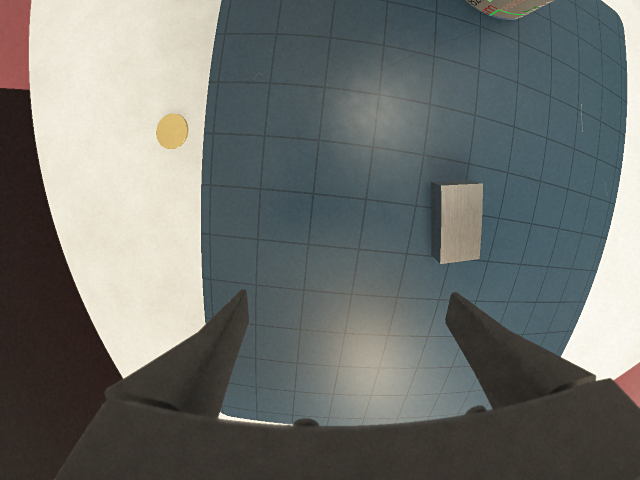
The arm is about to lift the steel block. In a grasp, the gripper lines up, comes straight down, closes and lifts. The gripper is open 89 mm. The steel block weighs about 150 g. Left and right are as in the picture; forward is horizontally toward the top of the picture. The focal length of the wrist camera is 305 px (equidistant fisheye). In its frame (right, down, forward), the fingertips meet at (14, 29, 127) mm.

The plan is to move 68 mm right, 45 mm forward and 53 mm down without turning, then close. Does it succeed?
Yes
